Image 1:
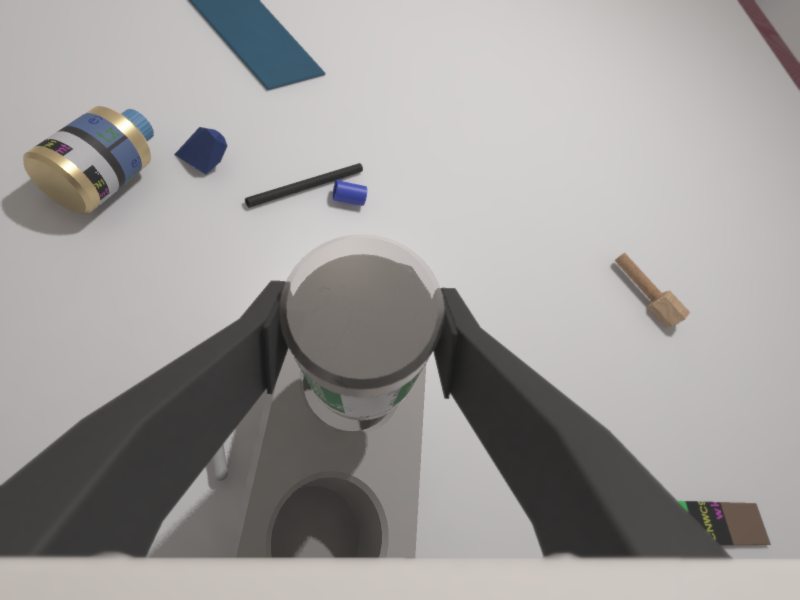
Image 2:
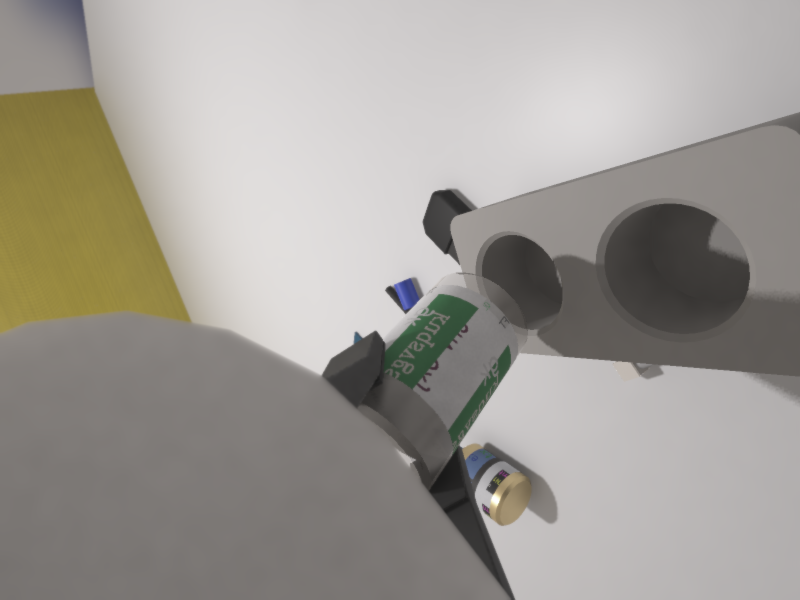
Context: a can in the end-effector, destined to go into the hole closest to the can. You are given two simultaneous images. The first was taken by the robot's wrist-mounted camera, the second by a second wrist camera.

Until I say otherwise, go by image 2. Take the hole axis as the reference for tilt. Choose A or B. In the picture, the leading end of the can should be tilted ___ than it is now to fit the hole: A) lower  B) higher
A

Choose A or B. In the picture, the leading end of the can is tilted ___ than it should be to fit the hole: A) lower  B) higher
B

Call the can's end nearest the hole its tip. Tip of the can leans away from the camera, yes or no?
Yes

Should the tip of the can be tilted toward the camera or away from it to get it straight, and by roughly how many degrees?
Toward the camera, 5°

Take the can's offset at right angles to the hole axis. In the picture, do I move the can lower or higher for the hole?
Move it higher in the picture.

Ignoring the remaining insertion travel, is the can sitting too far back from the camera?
No.

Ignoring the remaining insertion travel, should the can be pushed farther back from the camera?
Yes.

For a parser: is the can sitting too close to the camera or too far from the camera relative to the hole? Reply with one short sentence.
It is too close to the camera.
